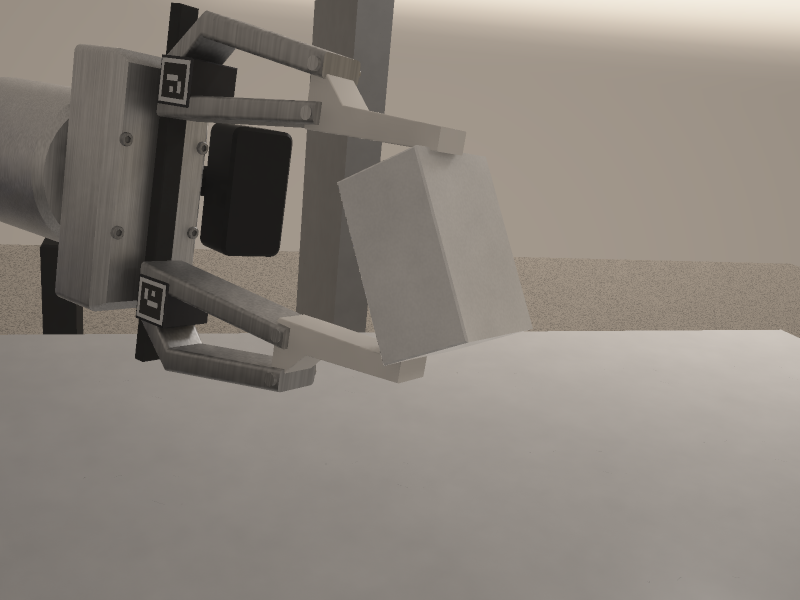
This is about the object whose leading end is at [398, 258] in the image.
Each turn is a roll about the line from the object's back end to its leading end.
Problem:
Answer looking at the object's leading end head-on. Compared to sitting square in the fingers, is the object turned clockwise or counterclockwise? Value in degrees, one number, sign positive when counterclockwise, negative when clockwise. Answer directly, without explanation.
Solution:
29.1
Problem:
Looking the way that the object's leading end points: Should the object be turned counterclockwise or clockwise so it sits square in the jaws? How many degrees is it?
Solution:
Counterclockwise, 29.1°
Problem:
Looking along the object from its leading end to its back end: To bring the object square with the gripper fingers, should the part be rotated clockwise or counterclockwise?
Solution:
Clockwise
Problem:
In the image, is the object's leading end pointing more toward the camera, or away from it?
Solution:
Toward
